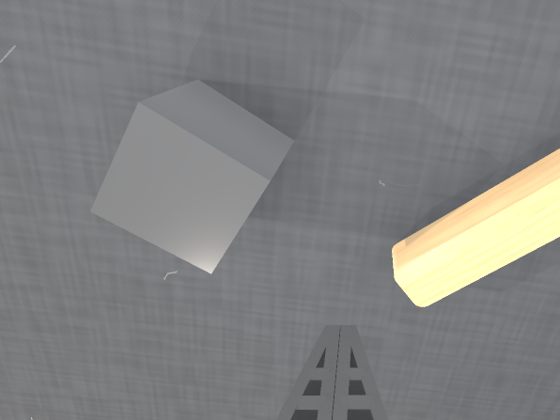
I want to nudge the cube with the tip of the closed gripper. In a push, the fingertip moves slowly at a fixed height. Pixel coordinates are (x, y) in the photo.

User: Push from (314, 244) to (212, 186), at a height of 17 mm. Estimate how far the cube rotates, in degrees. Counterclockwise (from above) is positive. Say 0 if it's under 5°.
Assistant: -36

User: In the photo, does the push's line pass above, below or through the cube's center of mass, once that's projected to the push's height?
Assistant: Below it

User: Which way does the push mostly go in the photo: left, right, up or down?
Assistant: left
